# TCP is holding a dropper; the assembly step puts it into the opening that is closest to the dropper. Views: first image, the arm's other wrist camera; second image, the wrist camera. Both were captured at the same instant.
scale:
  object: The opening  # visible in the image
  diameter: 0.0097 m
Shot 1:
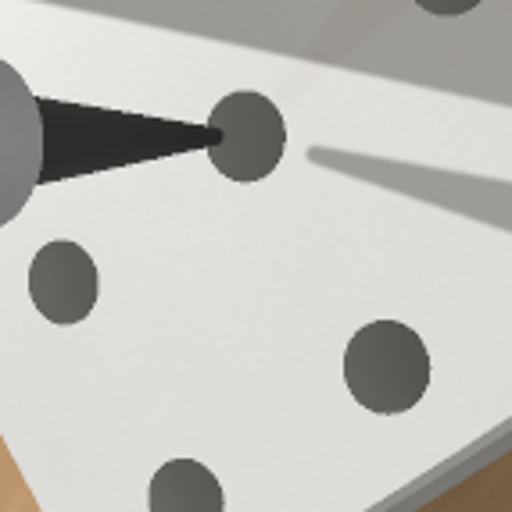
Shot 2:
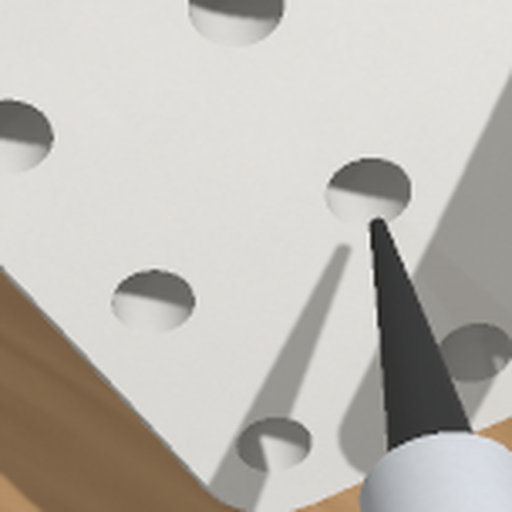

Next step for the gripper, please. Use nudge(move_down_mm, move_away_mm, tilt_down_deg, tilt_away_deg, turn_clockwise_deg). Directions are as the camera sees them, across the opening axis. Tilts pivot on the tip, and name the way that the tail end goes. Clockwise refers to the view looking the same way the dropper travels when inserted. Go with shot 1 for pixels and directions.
nudge(0.1, -0.1, 0, 0, 0)
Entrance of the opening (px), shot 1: x=244, y=136
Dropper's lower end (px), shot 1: x=215, y=136
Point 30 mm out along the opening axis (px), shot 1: x=84, y=140
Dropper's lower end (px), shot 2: x=377, y=224
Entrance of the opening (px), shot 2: x=368, y=193
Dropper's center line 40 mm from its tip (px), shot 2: x=440, y=484
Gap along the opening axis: 6.0 mm
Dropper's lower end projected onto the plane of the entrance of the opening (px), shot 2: x=369, y=193
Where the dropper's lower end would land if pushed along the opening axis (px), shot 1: x=244, y=135
